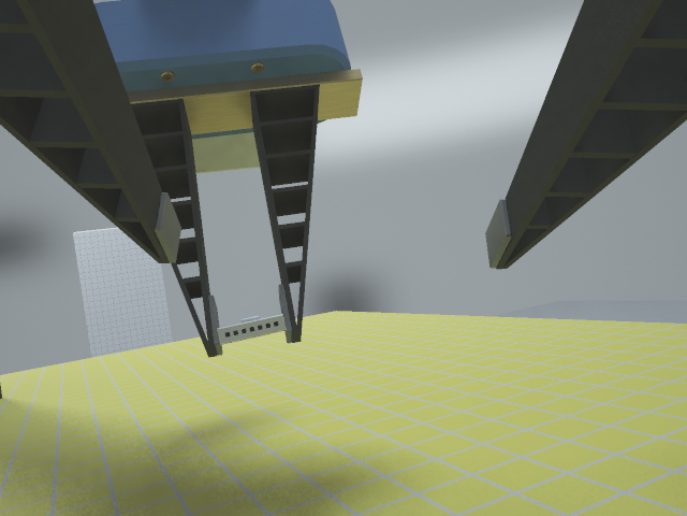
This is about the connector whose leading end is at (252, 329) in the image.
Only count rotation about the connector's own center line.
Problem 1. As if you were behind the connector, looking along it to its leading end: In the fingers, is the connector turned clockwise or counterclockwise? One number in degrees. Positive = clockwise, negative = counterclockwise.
3
